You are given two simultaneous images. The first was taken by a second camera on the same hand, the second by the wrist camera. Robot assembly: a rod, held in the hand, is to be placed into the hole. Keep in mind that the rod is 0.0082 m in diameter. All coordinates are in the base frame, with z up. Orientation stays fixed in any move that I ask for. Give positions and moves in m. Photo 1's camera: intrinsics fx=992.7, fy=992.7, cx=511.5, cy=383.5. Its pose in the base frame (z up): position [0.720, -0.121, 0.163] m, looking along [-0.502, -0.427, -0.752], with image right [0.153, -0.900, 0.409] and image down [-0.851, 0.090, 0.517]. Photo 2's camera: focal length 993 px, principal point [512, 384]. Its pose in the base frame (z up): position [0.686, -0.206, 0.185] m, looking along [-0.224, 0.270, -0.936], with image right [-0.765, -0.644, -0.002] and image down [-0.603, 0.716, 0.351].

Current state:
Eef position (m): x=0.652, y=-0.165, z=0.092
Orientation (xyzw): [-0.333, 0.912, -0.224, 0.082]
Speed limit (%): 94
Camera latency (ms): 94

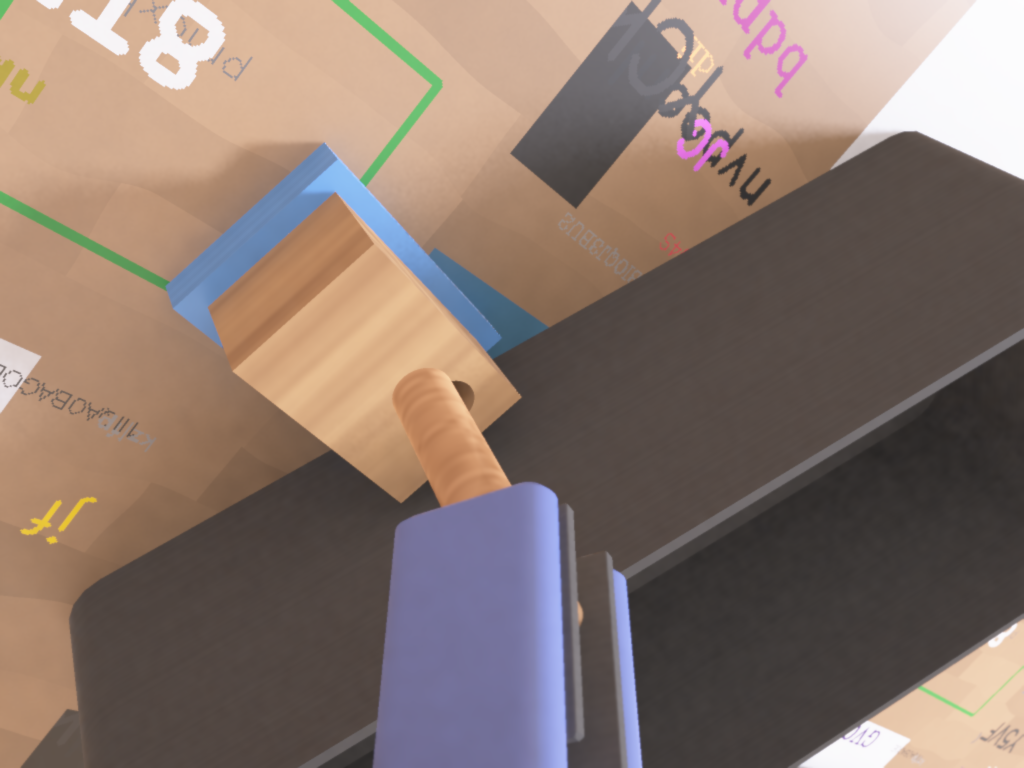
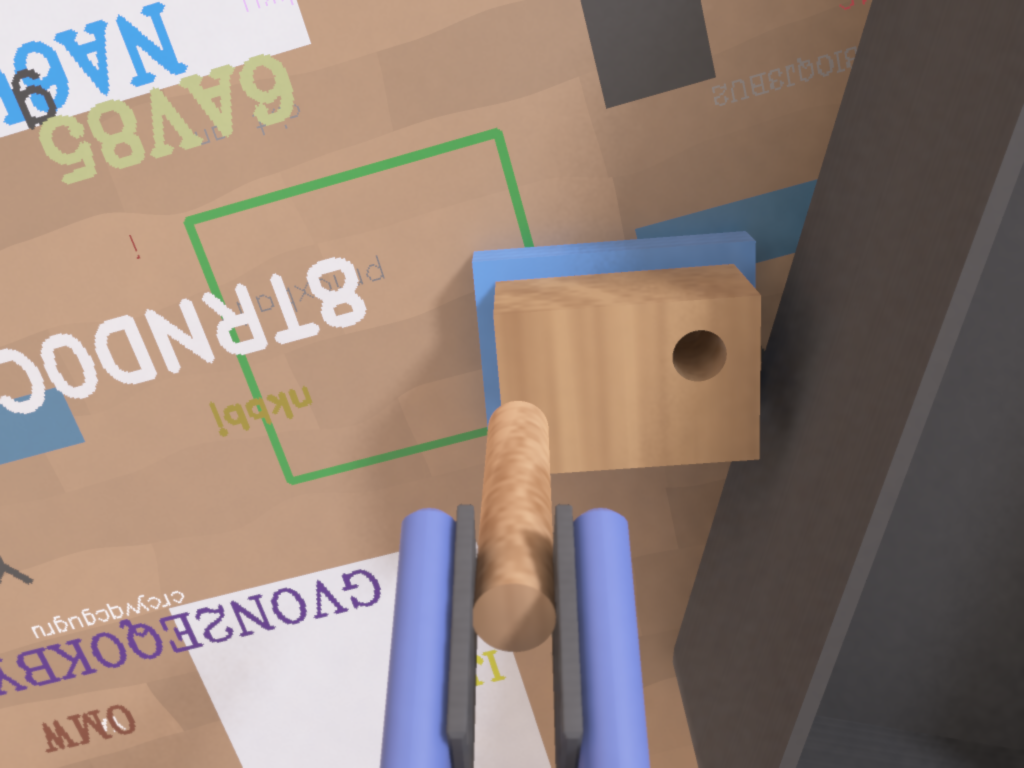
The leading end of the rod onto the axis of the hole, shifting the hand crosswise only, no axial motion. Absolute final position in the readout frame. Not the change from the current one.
x=0.629, y=-0.184, z=0.092
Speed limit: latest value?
94%
